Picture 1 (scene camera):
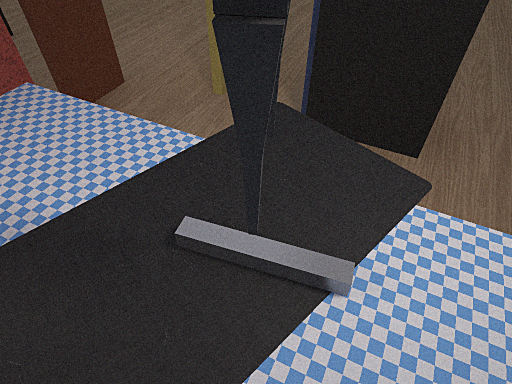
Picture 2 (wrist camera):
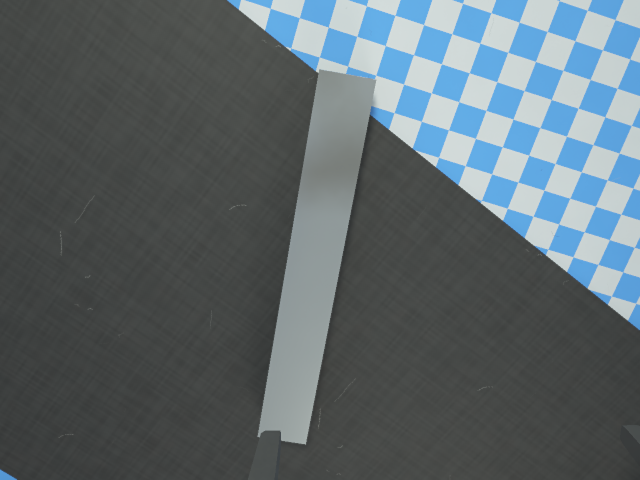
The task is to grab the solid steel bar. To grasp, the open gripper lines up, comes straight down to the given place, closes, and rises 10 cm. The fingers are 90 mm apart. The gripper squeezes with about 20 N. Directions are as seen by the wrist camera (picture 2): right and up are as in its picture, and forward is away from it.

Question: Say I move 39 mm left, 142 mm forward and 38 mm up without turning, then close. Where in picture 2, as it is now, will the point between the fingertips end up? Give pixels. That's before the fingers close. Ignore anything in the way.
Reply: (311, 267)

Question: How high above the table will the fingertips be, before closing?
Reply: 15 mm

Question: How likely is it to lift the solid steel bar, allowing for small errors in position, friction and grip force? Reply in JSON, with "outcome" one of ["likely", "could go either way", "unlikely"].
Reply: {"outcome": "likely"}

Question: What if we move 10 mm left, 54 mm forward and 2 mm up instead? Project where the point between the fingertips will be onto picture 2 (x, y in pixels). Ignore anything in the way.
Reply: (388, 380)

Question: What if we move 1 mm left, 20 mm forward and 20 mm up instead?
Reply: (434, 345)

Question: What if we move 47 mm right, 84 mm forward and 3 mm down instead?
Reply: (521, 375)
